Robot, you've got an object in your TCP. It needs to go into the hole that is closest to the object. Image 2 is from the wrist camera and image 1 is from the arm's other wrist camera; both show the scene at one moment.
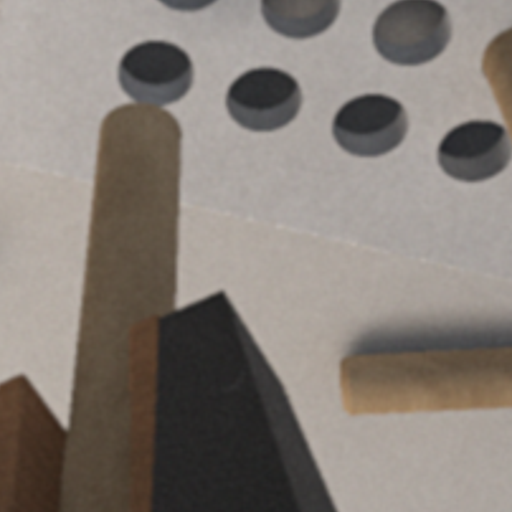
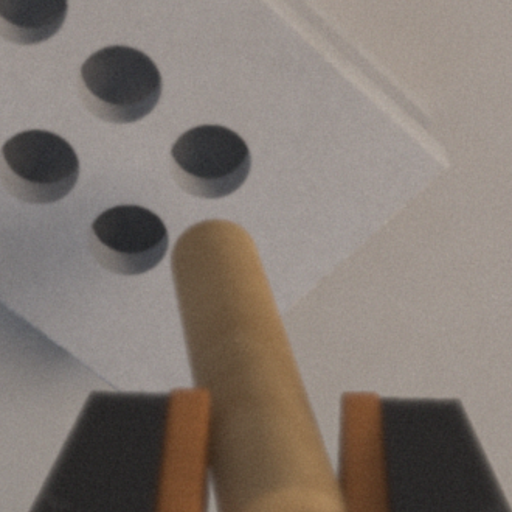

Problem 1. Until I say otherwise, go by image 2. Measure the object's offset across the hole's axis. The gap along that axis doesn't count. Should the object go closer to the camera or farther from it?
Closer
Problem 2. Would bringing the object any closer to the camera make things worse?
No
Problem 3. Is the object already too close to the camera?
No
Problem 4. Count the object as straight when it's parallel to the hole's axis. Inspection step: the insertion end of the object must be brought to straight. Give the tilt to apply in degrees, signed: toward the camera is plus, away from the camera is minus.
6°
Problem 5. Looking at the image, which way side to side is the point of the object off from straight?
Left
